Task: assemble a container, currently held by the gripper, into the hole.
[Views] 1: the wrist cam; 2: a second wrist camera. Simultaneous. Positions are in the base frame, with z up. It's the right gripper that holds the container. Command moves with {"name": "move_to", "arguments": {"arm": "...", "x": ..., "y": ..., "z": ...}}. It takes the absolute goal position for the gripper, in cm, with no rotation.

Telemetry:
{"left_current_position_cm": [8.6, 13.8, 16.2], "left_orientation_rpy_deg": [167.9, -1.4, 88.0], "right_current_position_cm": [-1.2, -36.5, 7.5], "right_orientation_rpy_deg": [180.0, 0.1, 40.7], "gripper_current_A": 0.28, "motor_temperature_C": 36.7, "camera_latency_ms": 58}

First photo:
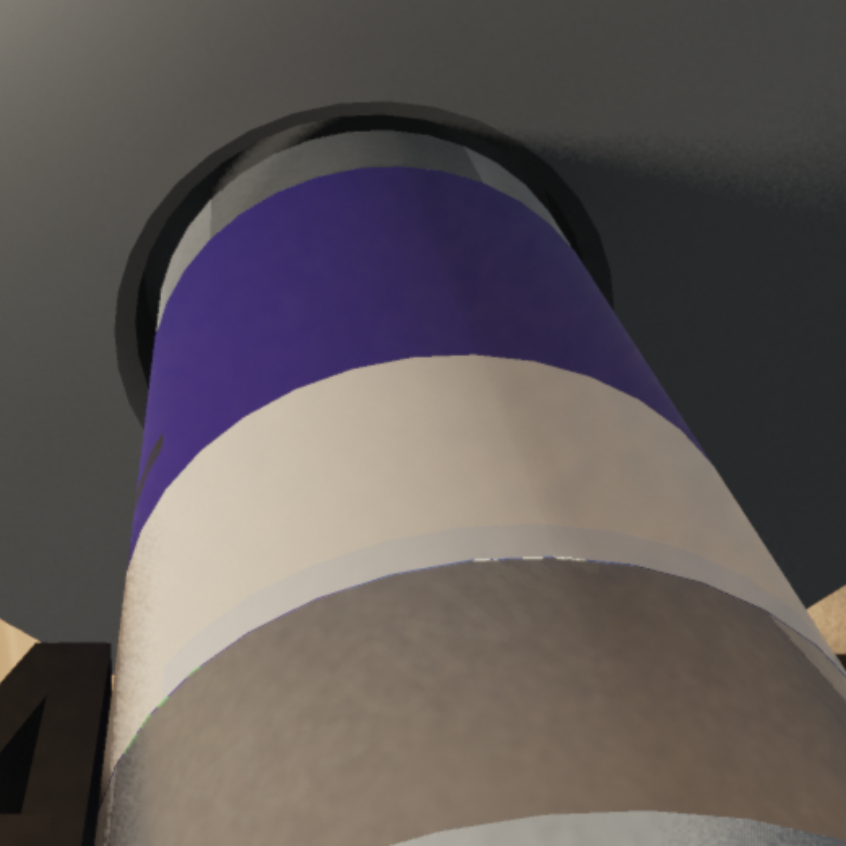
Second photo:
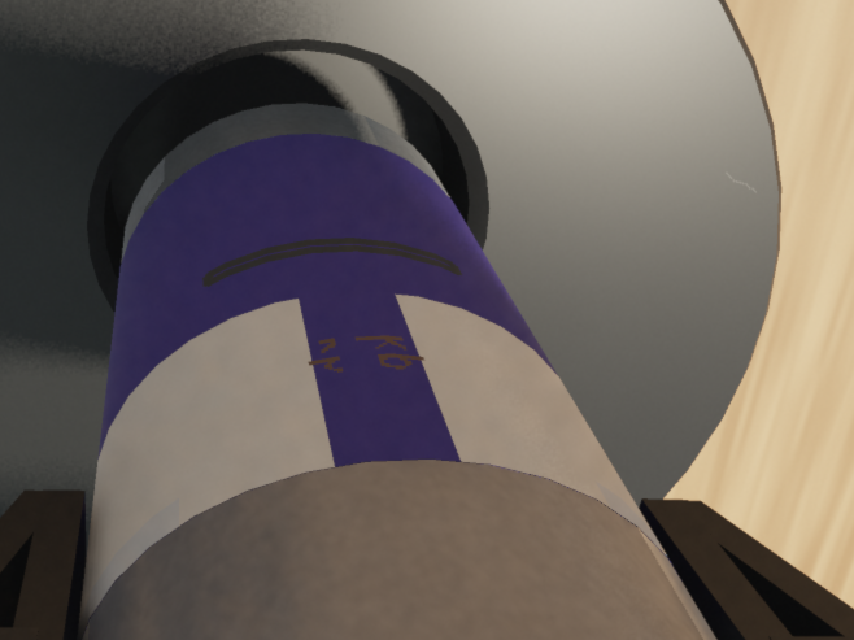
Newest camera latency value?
58 ms

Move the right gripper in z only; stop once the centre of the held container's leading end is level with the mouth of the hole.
{"name": "move_to", "arguments": {"arm": "right", "x": -1.2, "y": -36.5, "z": 7.5}}

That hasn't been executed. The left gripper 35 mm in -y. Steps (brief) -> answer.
Now at [8.6, 13.8, 16.2]
Move by [0.0, -3.5, 0.0]
x: 8.6 + 0.0 = 8.6
y: 13.8 - 3.5 = 10.3
z: 16.2 + 0.0 = 16.2
Final answer: {"name": "move_to", "arguments": {"arm": "left", "x": 8.6, "y": 10.3, "z": 16.2}}
